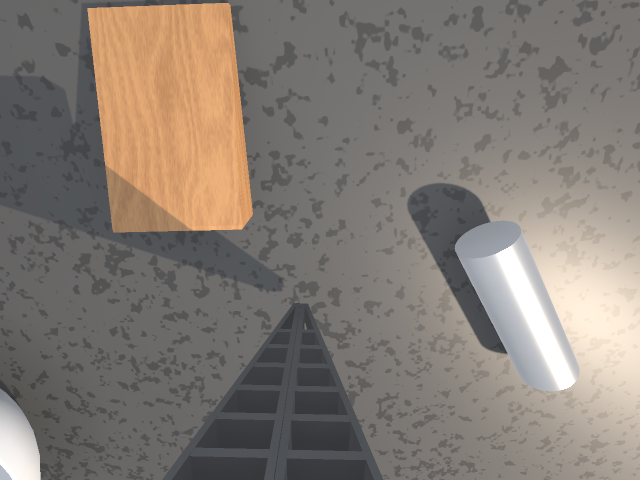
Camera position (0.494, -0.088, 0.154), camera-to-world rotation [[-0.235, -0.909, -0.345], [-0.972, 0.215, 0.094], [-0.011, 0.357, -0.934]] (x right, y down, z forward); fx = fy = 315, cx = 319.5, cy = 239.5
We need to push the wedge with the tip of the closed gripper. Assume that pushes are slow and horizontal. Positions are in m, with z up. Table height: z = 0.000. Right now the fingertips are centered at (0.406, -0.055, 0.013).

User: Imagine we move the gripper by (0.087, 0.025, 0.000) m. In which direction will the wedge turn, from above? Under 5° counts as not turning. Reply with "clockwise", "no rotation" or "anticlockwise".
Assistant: anticlockwise

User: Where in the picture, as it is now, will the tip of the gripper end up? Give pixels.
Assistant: (193, 156)

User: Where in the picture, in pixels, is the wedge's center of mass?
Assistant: (178, 150)

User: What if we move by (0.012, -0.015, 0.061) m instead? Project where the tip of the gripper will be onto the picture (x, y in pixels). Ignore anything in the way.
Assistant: (321, 374)

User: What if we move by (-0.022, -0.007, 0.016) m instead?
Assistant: (322, 361)

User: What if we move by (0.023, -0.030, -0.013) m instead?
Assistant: (346, 248)
